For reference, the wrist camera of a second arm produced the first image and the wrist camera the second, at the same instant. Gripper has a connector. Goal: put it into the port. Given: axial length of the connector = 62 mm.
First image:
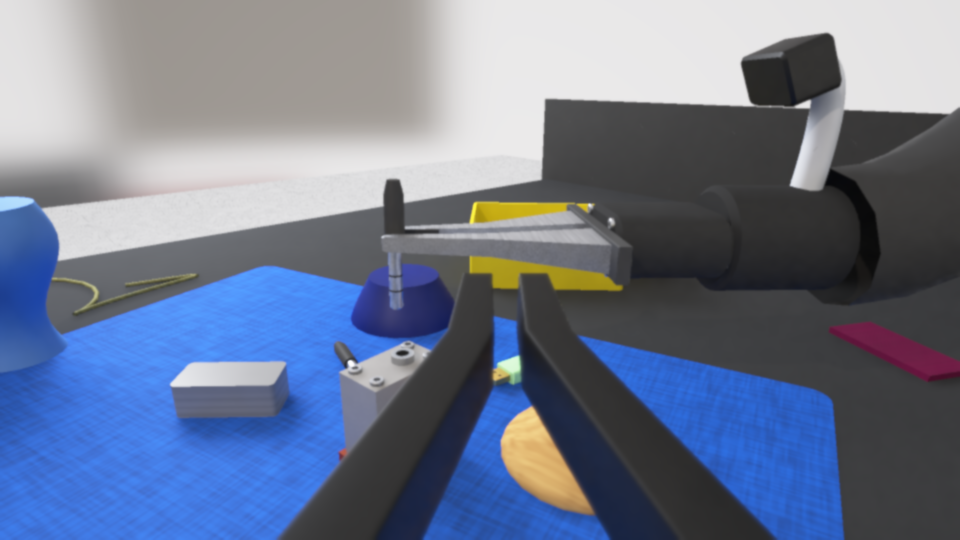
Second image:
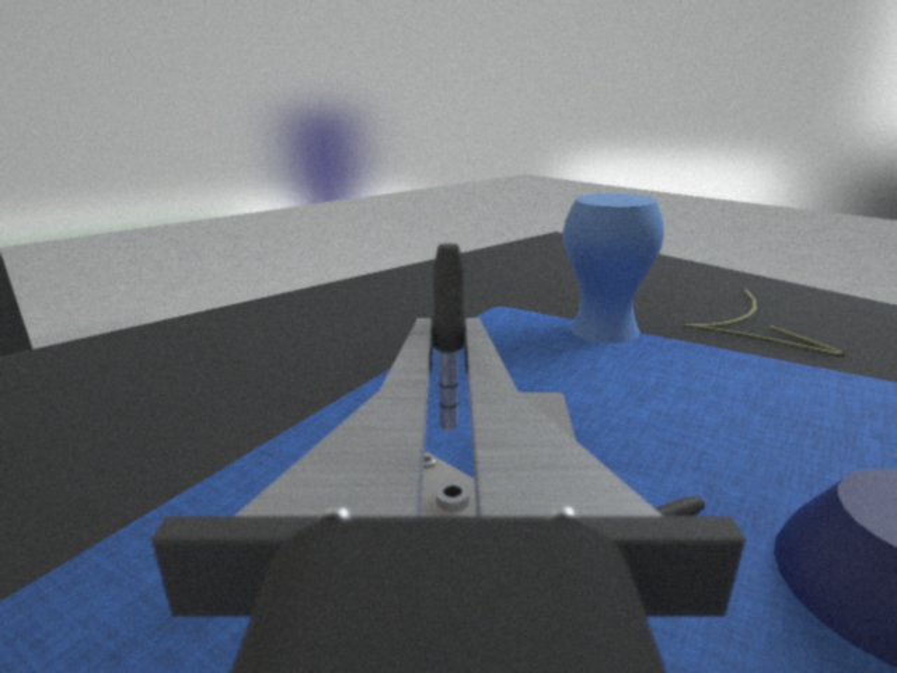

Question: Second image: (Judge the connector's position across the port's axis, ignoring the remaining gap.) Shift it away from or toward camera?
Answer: Toward
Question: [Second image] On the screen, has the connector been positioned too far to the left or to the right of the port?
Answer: It has been positioned too far to the left.
